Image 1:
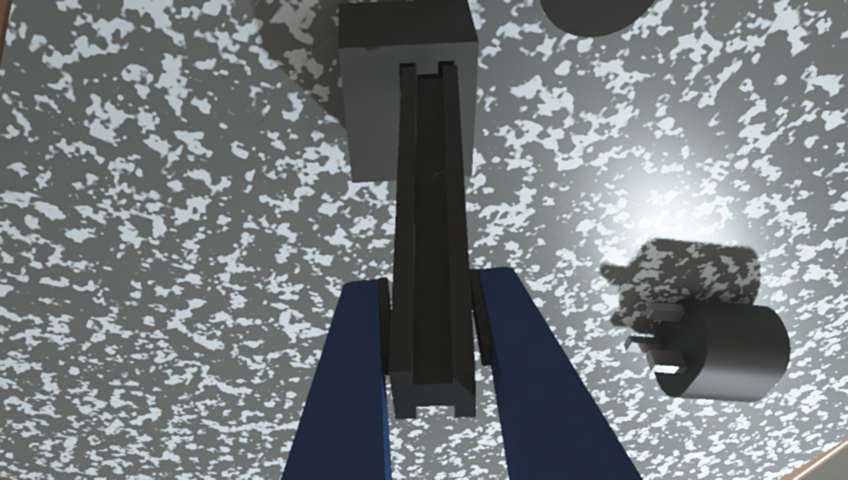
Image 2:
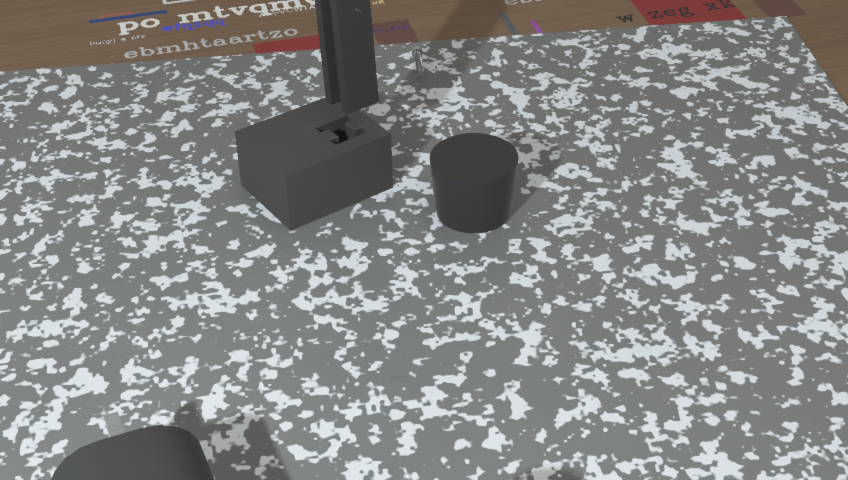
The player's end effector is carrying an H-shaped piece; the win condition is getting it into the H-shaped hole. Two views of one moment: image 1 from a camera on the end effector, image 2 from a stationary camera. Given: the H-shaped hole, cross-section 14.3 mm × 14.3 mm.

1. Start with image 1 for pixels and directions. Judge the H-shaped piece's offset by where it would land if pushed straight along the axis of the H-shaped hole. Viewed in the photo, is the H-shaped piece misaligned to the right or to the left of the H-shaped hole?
Right

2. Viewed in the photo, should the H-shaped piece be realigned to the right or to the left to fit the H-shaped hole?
Left

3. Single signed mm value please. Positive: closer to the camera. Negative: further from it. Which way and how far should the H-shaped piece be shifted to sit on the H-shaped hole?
-5.1

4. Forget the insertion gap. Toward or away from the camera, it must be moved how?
Away from the camera

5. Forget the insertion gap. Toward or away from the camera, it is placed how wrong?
Too much toward the camera

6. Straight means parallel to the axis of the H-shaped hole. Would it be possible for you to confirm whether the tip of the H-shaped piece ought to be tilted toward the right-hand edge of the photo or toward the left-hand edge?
It ought to be tilted toward the left-hand edge.

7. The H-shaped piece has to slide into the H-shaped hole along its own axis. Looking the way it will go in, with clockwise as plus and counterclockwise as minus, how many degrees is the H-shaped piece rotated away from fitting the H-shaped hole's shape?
-3°

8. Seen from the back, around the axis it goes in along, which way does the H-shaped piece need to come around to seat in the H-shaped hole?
Clockwise
